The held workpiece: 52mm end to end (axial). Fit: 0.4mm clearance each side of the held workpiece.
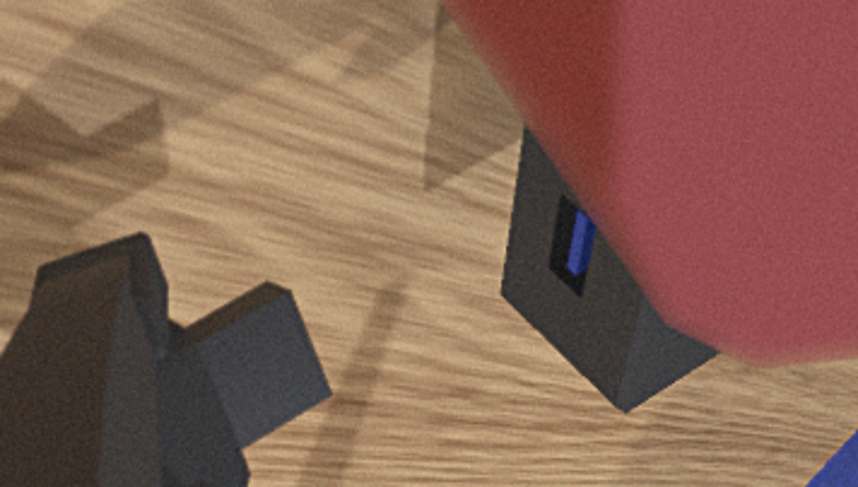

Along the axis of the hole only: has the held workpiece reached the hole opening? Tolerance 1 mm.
no
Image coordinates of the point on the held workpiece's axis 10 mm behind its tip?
(212, 389)
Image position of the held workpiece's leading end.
(301, 336)
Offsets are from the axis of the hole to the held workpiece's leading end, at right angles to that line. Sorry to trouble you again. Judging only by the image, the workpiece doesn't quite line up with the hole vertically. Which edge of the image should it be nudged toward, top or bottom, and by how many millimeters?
Bottom, 6 mm
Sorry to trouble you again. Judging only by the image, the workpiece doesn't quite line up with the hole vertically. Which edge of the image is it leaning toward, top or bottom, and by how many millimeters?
Top, 6 mm
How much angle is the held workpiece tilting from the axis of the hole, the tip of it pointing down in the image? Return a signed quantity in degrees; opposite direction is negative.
-1
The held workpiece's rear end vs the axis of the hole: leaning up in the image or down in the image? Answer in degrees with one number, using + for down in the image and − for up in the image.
1
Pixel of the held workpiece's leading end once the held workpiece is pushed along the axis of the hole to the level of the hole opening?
(575, 179)
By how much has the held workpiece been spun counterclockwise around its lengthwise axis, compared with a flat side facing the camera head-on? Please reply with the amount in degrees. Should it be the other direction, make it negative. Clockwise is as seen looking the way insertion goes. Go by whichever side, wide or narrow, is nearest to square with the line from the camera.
-26
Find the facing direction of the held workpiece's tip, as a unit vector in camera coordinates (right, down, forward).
[0.84, -0.45, 0.29]
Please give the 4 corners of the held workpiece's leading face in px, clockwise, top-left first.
(268, 278), (291, 288), (334, 395), (310, 382)
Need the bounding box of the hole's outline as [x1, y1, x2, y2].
[547, 191, 597, 299]
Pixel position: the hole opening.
(571, 246)
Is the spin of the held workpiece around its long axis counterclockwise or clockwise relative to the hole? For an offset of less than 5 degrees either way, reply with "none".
counterclockwise
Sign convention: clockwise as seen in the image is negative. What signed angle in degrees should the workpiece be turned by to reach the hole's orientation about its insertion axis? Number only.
-33
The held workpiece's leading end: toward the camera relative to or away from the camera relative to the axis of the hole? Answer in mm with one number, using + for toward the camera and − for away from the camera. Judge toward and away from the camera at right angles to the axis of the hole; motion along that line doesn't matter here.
8
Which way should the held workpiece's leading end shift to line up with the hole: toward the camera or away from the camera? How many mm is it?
away, 8 mm
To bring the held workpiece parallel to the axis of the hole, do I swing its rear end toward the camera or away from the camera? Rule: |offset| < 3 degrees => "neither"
neither
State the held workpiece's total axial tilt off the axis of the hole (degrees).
1 degree
